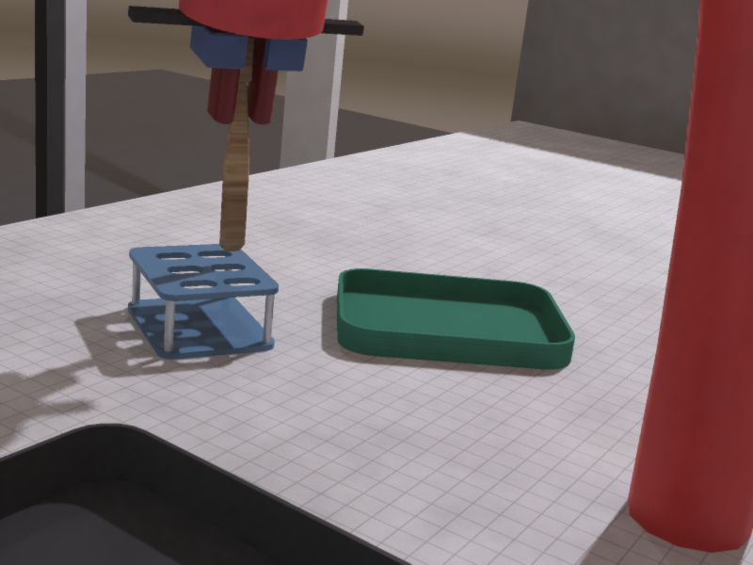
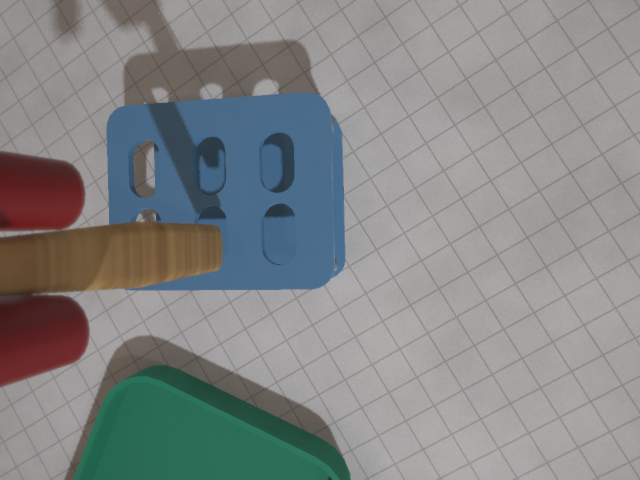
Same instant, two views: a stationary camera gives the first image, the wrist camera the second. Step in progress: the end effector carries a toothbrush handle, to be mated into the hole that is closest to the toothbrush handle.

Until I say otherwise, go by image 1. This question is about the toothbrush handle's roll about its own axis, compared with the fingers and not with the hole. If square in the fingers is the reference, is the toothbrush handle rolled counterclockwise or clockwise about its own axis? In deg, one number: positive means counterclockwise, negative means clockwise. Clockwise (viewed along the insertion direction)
0

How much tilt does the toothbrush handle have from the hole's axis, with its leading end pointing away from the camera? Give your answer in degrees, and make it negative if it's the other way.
0

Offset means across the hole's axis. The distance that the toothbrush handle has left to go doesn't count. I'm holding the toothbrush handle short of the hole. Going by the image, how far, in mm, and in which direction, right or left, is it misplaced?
2.0 mm, right

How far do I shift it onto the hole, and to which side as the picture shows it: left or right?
2.0 mm to the left

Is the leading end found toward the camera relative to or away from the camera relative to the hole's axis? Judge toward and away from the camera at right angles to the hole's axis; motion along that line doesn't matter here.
away

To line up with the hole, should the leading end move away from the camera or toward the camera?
toward
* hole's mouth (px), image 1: [227, 267]
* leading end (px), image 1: [231, 250]
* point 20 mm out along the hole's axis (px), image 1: [229, 235]
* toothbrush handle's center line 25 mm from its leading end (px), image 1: [234, 210]
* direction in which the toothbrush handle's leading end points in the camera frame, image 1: [-0.10, 0.94, 0.33]
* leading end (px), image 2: [217, 247]
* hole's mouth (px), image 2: [210, 235]
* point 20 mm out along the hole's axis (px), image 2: [186, 236]
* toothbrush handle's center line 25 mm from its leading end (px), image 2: [184, 250]
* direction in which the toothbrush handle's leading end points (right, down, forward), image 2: [0.16, -0.01, 0.99]
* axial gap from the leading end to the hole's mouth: 8.7 mm
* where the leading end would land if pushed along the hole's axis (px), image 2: [226, 246]
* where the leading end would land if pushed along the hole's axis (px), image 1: [231, 263]

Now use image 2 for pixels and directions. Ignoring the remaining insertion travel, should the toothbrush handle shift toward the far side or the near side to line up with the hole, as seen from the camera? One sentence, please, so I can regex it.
It should shift toward the far side.
